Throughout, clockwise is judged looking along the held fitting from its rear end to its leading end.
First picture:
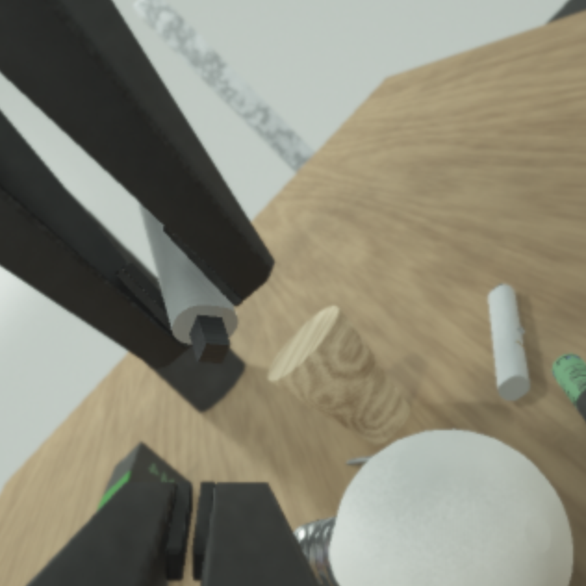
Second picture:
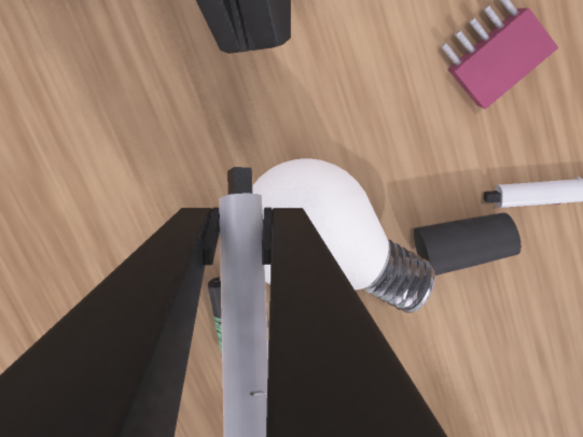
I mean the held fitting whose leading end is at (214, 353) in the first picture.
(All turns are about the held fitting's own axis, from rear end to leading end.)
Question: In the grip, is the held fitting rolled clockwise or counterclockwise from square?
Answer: Clockwise

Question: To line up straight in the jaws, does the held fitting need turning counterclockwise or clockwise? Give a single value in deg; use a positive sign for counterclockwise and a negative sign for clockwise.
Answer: 24
